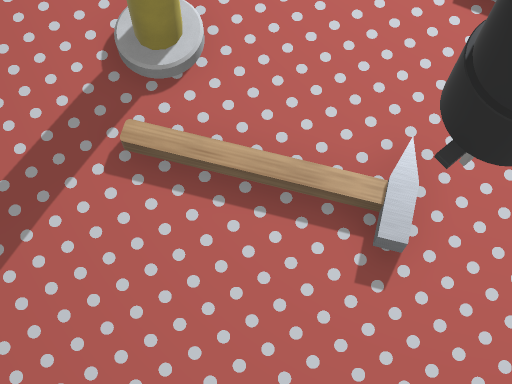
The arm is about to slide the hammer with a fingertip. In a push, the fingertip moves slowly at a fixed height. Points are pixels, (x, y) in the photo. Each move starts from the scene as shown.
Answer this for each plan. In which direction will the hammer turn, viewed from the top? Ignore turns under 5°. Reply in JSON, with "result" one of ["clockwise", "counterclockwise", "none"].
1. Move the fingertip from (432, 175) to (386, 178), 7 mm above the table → {"result": "counterclockwise"}
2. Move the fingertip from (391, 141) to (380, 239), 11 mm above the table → {"result": "clockwise"}
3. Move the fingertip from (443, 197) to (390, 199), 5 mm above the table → {"result": "none"}
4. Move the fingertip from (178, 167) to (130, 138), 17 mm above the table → {"result": "none"}
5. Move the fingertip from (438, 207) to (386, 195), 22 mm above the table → {"result": "none"}
